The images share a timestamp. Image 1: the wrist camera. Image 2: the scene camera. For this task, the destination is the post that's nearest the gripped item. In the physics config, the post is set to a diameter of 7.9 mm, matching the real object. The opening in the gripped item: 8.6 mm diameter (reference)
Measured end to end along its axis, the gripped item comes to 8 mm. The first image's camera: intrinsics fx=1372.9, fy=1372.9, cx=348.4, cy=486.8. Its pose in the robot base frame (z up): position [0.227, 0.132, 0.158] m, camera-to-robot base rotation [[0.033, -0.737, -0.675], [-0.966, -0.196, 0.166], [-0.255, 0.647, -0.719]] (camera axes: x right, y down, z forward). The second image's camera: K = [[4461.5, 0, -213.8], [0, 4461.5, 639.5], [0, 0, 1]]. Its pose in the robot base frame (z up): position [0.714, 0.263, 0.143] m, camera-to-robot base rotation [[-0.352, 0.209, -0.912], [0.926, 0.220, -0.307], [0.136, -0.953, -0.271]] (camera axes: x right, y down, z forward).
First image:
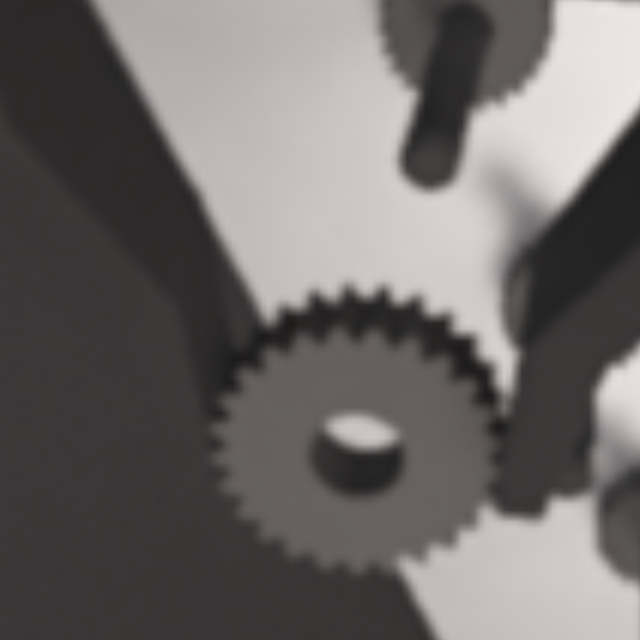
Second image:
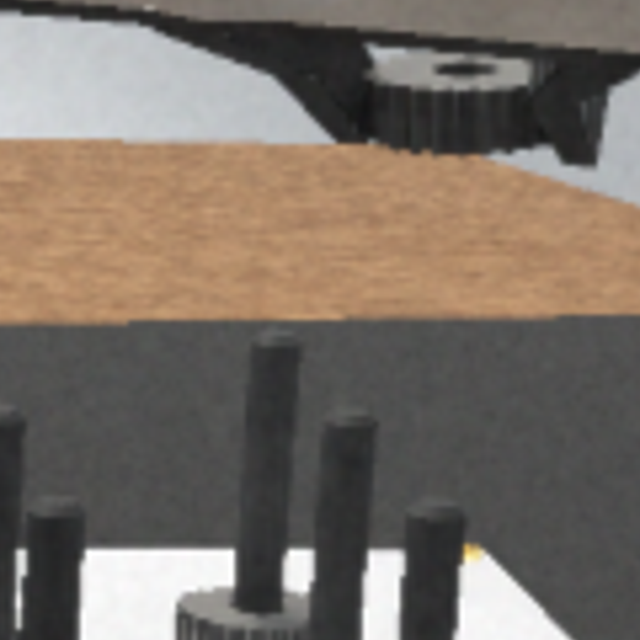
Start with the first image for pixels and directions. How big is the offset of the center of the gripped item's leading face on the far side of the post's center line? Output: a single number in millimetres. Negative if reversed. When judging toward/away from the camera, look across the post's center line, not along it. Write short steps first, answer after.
The first image: leading end at [366, 407], post at [427, 167]
The second image: leading end at [465, 133], post at [437, 502]
Let g be the gap along the axis, d the offset away from the first image's camera, and s the offset to the right in the first image
s ≈ 0.2 mm
In the first image it looks 22.3 mm out along the axis: 0.45 g + 0.89 d = 22.3
In the second image it looks 47.5 mm out along the axis: 0.97 g + 0.23 d + 0.09 s = 47.5
Solving: g = 48.9 mm, d = 0.3 mm
So: 0.3

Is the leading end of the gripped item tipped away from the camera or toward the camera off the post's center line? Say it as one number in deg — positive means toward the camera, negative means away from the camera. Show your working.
If it were straight, the gripped item would be seen about 37° from end-on
It's seen about 32° from end-on
Its tail end leans 37 - 32 = 5° toward the camera, so its leading end points away from the camera
So: -5

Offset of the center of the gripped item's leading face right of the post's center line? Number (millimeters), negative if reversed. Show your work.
Leading end at [366, 407], post at [427, 167]
Gap along the axis ≈ 49.0 mm
Pushed straight on, it lands at [428, 168]
Its miss has a component of 1.3 px right
Scale that way ≈ 8.37 px/mm
Offset = 1.3 / 8.37 = 0.2 mm
So: 0.2
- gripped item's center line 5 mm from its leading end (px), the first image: [360, 437]
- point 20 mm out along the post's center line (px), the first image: [406, 250]
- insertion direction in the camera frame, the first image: [0.16, -0.63, 0.76]
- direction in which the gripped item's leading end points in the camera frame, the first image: [0.10, -0.58, 0.81]
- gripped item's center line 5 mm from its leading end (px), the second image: [465, 95]
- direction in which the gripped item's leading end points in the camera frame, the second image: [0.04, 0.94, 0.33]
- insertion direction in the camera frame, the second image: [-0.03, 0.96, 0.28]
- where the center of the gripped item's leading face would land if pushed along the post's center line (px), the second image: [436, 502]

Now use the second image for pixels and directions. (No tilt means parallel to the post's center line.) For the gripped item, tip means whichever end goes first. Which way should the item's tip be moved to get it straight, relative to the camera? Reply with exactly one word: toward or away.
toward

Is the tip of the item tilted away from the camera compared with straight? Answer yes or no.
yes
